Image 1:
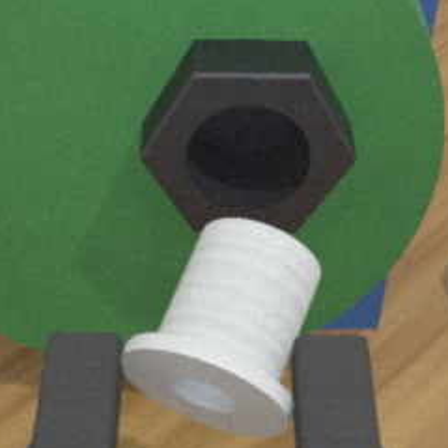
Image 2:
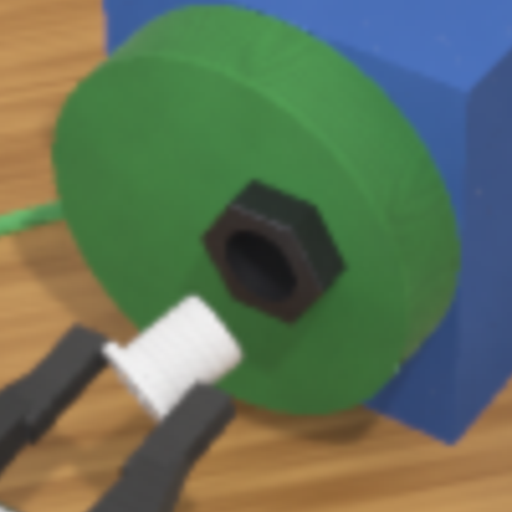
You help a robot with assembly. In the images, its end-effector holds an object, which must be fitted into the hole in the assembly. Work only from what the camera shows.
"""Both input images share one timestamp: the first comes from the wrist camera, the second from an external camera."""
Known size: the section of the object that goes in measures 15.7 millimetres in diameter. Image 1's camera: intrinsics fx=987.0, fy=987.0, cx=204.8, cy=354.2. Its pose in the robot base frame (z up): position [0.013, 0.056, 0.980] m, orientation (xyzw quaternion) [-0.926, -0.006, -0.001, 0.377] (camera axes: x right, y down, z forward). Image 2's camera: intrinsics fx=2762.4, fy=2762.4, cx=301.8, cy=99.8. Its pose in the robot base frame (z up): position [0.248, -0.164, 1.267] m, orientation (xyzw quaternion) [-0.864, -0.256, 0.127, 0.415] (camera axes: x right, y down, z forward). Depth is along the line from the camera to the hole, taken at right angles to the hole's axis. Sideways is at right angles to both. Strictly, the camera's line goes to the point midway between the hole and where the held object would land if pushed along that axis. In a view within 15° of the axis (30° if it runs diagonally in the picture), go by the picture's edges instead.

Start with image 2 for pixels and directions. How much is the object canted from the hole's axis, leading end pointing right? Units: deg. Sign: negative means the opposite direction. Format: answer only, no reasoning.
+6

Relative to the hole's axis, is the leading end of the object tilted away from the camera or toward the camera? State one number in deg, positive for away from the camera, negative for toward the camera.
-29

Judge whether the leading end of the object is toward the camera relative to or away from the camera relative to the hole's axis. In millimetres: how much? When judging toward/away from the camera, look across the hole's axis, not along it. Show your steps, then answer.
Image 2: leading end at (216, 327), hole at (260, 266)
Image 1: leading end at (260, 256), hole at (248, 160)
Let g be the gap along the axis, d the offset away from image 2's camera, and s the offset to the right in image 2
s ≈ 2.4 mm
In image 2 it looks 14.3 mm out along the axis: 0.79 g + 0.61 d = 14.3
In image 1 it looks 1.1 mm across the axis (right is positive): -0.59 d + 0.81 s = 1.1
Solving: g = 17.0 mm, d = 1.4 mm
So: Away, 1.4 mm

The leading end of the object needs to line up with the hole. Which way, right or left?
Left
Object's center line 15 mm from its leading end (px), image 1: (217, 360)
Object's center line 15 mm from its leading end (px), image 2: (155, 376)
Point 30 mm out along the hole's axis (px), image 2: (171, 355)
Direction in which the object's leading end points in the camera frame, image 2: [0.77, -0.61, 0.20]
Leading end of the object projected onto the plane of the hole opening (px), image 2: (265, 277)
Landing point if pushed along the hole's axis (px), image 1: (256, 175)

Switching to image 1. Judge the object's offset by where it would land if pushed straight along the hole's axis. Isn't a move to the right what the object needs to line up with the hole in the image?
No

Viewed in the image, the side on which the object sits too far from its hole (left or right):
Right
